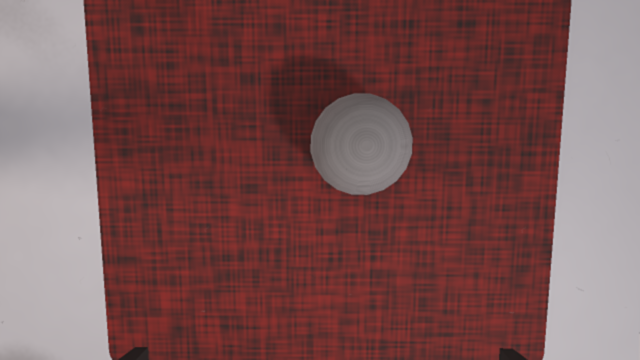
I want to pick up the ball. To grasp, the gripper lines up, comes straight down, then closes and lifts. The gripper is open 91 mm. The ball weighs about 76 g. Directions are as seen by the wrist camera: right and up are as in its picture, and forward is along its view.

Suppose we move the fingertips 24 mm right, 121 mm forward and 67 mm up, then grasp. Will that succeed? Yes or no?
Yes

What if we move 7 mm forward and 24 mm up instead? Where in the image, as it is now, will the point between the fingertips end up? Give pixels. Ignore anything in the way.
(322, 259)

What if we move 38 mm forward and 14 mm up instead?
(322, 266)

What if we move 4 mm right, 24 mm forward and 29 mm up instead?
(335, 233)

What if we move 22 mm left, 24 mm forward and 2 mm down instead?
(255, 327)

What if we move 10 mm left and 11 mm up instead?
(283, 316)

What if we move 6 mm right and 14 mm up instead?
(346, 303)

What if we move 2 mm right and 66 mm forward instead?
(327, 283)

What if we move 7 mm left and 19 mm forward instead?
(299, 326)
